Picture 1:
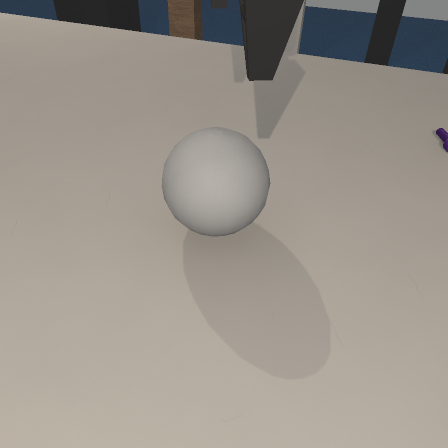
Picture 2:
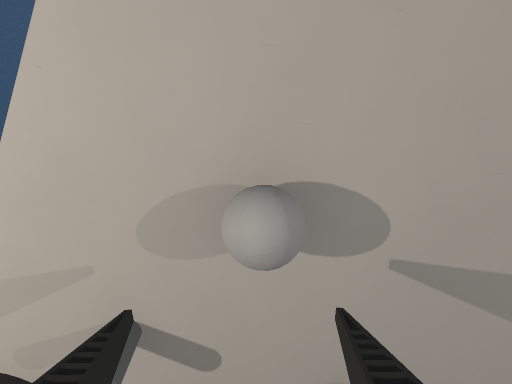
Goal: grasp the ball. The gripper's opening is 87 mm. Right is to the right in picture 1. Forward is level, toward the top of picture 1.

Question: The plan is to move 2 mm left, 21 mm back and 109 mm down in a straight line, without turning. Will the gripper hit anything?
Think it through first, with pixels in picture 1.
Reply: Path of the gripper's tip: (234, 34) to (221, 286)
Height above the table: 97 mm to -11 mm
After 55 mm, a finger hits the ball at (209, 133).
Answer: Yes.
